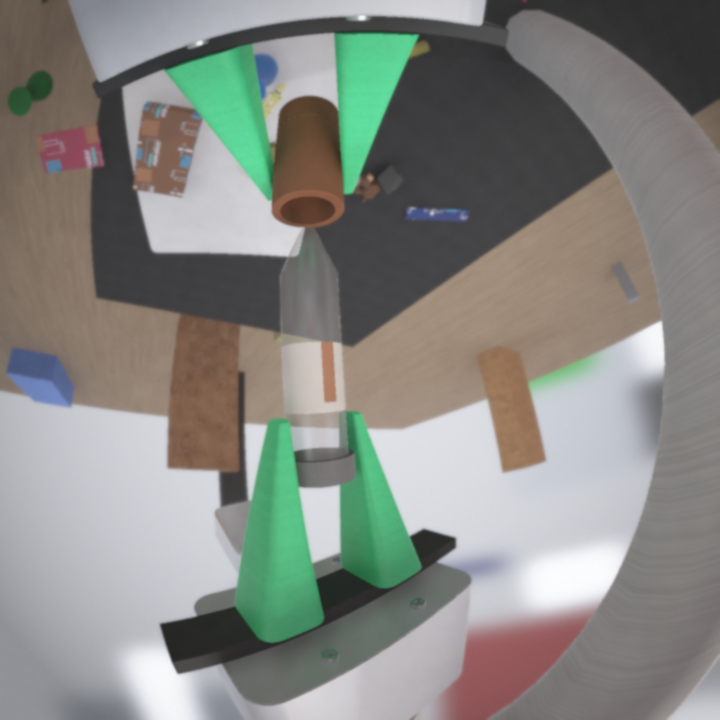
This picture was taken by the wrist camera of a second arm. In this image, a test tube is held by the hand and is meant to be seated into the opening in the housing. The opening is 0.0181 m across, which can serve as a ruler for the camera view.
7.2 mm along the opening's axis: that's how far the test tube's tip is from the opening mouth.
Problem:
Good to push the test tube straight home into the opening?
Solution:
Yes. It's lined up and straight, so slide it straight in.

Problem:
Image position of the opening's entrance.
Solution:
(307, 211)

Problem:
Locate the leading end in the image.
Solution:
(307, 230)

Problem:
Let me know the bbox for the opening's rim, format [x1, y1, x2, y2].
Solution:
[280, 196, 335, 224]

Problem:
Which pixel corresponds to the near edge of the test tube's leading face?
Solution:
(307, 226)

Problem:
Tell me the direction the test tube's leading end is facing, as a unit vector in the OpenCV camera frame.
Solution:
[-0.07, -0.99, 0.08]

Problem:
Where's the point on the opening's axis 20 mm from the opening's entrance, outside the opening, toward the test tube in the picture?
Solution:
(308, 266)

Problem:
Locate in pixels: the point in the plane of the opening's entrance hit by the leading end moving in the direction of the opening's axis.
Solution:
(307, 211)

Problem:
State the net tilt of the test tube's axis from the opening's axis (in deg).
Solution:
0
